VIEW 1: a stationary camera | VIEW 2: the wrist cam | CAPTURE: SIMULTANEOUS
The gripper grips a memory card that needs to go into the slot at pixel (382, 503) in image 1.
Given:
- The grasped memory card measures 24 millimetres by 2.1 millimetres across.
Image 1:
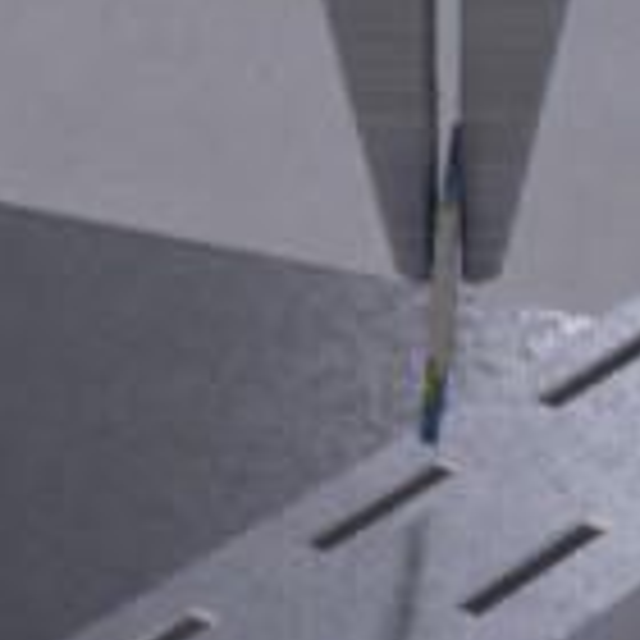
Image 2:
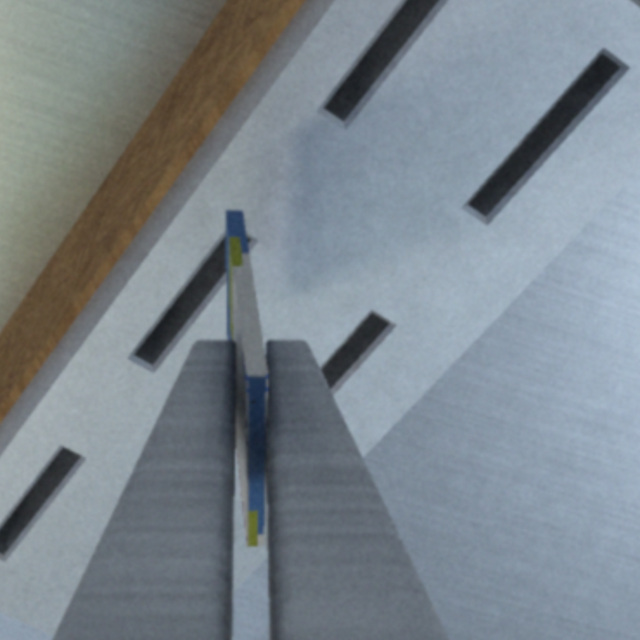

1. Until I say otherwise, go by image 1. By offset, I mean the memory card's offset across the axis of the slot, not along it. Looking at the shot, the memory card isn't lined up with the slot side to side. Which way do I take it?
Left

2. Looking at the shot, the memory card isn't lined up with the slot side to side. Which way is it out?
Right

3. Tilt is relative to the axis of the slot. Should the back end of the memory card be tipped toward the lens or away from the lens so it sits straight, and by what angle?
Away from the lens, 3°

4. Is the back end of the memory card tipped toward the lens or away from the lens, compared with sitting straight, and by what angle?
Toward the lens, 3°

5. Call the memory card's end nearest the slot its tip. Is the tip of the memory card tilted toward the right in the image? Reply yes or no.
no

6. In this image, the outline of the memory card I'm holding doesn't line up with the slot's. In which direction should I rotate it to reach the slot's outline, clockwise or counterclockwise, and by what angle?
Clockwise, 35°.

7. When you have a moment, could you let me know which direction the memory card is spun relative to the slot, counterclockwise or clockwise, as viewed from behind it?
Counterclockwise

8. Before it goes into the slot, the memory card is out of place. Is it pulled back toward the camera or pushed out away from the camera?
Pushed out
